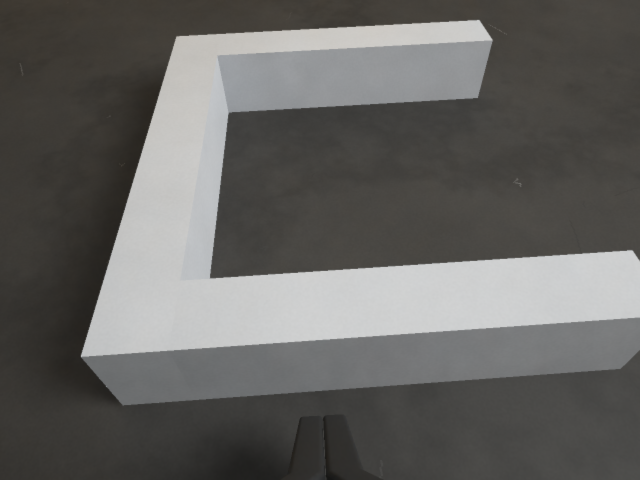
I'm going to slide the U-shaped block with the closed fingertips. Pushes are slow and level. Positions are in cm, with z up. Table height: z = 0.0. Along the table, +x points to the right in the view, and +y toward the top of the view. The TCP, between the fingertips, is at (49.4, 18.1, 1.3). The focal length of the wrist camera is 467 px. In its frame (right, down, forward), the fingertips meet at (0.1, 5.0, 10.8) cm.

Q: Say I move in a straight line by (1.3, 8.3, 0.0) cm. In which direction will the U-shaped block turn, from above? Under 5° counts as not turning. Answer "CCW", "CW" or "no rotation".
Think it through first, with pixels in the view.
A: The push goes from (324, 457) to (360, 204).
In the view, it goes mostly up.
The center of mass is at (297, 166).
The push's line passes right of the center of mass.
Pushing up, right of the center of mass, turns it counterclockwise.
Answer: CCW
